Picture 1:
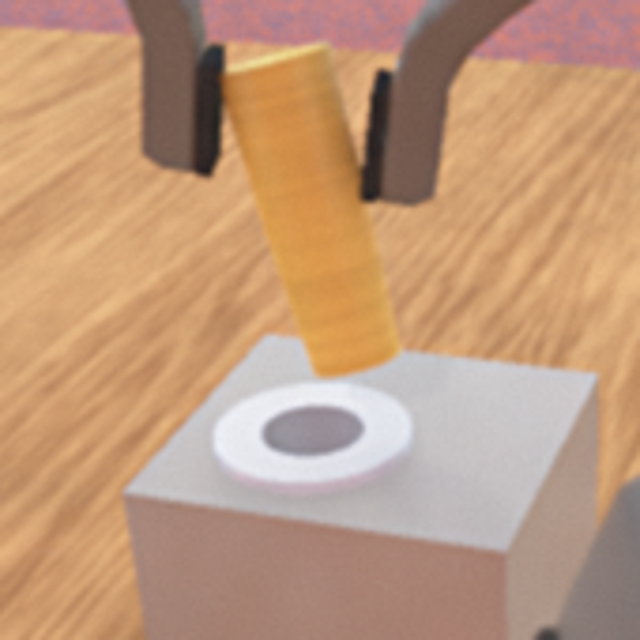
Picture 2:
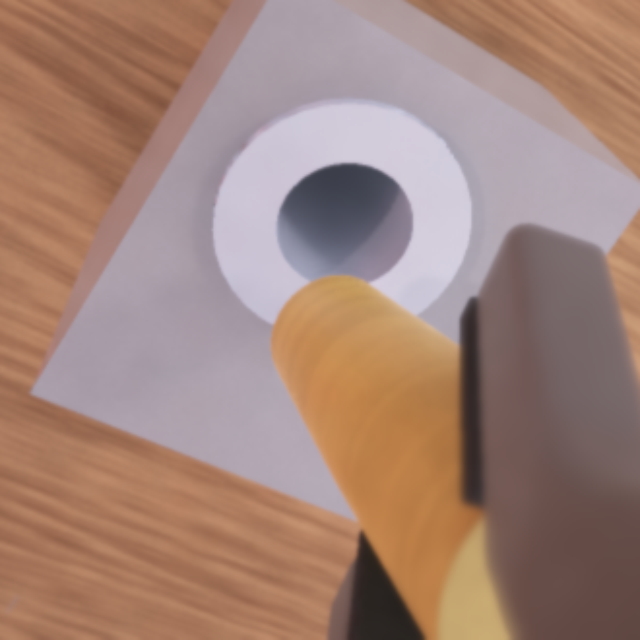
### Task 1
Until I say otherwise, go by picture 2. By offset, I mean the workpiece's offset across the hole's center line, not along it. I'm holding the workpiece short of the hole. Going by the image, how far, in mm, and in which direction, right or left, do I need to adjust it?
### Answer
3 mm, right
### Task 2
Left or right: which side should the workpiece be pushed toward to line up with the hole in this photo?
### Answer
right
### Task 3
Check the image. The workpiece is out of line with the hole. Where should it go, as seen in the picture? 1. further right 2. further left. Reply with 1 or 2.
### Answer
1
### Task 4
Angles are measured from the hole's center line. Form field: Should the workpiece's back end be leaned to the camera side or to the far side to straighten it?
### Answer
The back end should be leaned 7° to the far side.
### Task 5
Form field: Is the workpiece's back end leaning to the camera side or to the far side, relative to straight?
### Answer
The back end leans 7° to the camera side.
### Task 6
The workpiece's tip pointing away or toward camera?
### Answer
away
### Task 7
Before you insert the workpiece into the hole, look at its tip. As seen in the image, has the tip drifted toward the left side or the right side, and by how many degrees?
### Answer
The left side, 15 degrees
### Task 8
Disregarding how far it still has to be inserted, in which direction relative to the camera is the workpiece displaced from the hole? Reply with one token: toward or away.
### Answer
away
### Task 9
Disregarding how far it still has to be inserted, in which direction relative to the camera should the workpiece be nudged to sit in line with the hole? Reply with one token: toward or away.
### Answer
toward
